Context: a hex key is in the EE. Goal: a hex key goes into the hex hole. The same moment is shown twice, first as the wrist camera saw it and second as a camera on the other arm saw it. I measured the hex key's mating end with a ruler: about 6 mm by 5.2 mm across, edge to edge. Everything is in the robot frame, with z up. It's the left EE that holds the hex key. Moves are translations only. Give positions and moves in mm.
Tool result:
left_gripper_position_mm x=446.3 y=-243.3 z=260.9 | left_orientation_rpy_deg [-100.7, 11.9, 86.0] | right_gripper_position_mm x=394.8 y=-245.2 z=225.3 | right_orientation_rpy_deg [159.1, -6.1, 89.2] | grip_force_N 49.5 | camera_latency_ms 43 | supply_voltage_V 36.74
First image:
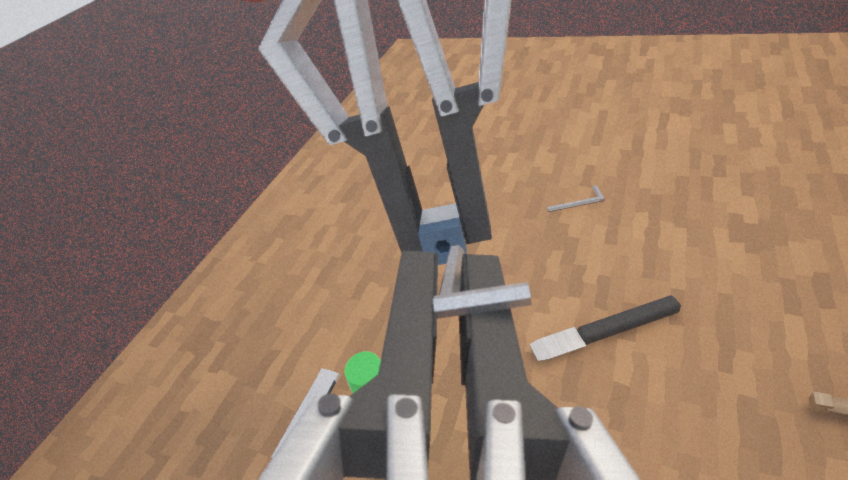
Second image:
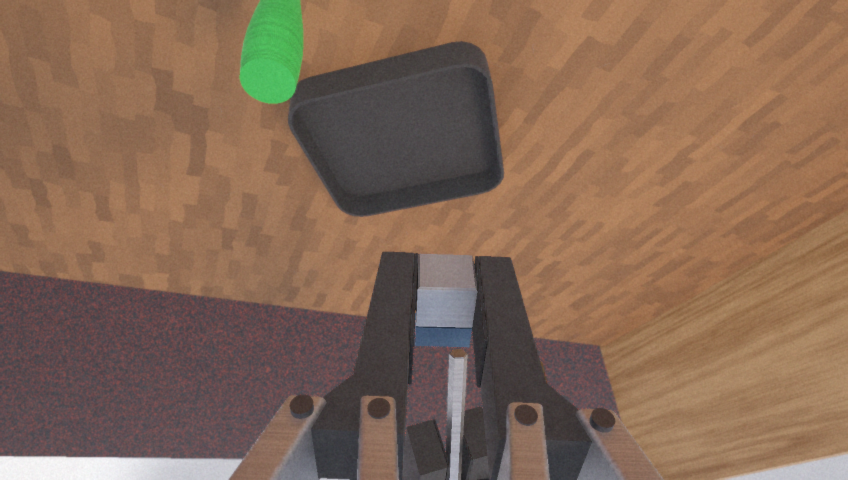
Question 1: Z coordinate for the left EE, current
260.9

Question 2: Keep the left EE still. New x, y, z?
x=446.3 y=-243.3 z=260.9
